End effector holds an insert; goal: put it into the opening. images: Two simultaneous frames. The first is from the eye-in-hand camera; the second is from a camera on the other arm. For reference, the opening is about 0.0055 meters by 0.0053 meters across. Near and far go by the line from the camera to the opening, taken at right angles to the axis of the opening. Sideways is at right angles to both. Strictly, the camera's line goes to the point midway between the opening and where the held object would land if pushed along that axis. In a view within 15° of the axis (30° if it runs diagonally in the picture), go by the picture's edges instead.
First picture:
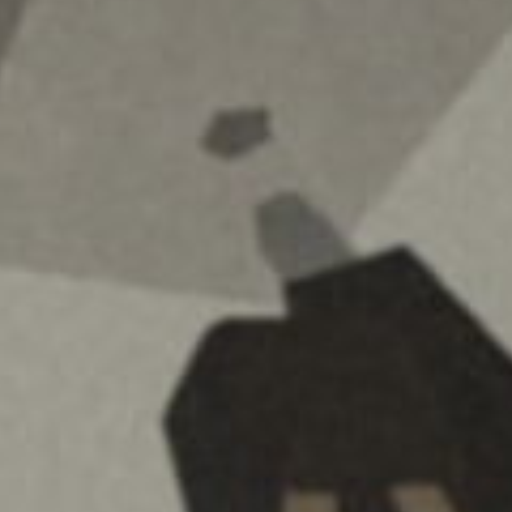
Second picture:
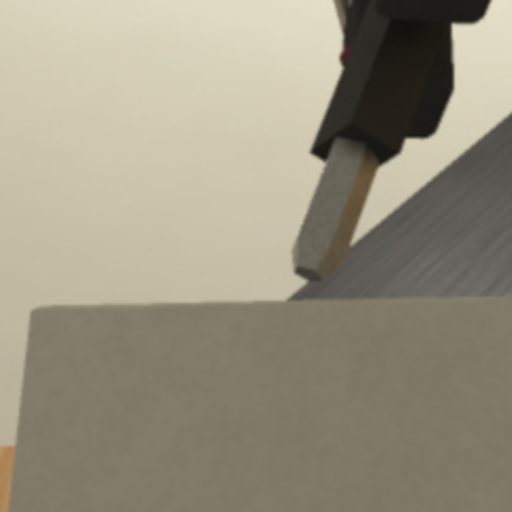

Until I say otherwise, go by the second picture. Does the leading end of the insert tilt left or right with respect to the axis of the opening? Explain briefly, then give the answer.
Leading end at [308, 274]
20 mm back along its center line: [378, 89]
If it were straight, that would be at [304, 84]
The difference has a component of 73.0 px right
At about 10.86 px/mm, that's 73.0 / 10.86 = 6.7 mm
Its back end leans asin(6.7 / 20) = 20° that way, so its leading end points left
=> Left
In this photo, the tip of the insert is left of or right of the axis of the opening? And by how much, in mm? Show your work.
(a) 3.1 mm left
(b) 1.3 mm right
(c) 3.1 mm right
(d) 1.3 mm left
Leading end at [308, 274], opening at [293, 378]
Gap along the axis ≈ 9.2 mm
Pushed straight in, it lands at [310, 375]
Its miss has a component of 16.4 px right
Scale that way ≈ 12.45 px/mm
Offset = 16.4 / 12.45 = 1.3 mm
=> b
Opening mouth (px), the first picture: [236, 133]
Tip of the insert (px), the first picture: [273, 210]
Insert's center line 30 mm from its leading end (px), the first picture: [475, 452]
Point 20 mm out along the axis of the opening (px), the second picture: [291, 171]
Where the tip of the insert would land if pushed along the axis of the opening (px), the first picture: [252, 121]
